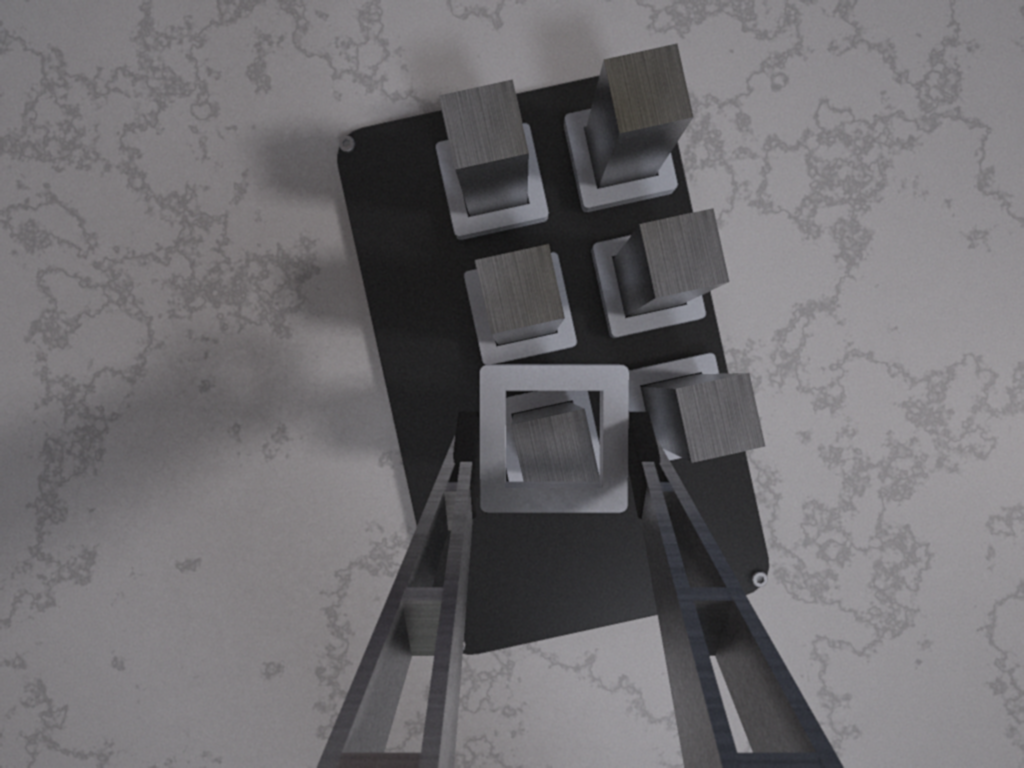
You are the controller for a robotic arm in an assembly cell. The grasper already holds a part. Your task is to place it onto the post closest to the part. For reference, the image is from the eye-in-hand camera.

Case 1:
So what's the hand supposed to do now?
Tilt the part's rear end 3 degrees up in the image, pivoting on its leading end. Turn it 12 degrees counterclockwise, as seen from its rear end. Shift the part 0.21 cm right and 0.73 cm down in the image. Then slide it straight on.
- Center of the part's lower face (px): x=552, y=435
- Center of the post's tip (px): x=556, y=453
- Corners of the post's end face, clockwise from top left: x=511, y=425, x=584, y=408, x=601, y=482, x=527, y=498
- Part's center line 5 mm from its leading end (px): x=553, y=438
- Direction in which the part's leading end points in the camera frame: [0.00, -0.06, 1.00]
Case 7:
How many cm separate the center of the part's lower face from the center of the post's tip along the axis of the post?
Can't tell exactly from nearly end-on: probably 1.00 to 2.90 cm. A look from the side would help.
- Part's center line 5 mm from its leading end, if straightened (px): x=553, y=437
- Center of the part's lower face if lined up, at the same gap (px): x=561, y=465
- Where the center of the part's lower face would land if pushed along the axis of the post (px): x=548, y=427
